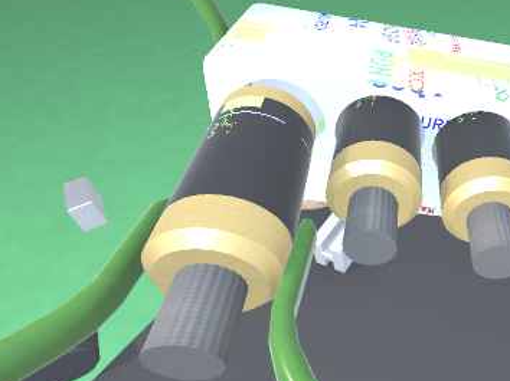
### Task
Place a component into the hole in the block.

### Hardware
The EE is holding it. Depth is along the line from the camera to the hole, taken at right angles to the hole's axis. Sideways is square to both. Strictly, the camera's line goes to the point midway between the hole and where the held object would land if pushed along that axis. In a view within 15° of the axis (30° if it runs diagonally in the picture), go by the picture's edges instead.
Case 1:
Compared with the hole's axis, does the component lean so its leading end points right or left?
left
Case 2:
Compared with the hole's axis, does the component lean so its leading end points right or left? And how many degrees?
3° left
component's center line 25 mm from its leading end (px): (242, 200)
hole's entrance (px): (279, 121)
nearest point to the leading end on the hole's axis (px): (269, 143)
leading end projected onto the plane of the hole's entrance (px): (280, 101)
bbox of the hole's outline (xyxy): [232, 78, 325, 158]
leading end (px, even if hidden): (270, 122)
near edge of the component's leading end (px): (282, 93)
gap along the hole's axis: 9.5 mm
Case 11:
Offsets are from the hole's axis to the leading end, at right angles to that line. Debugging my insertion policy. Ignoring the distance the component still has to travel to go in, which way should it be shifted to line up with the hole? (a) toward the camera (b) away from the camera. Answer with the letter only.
b
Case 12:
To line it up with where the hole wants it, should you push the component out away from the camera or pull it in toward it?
Push out
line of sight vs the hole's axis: 36°
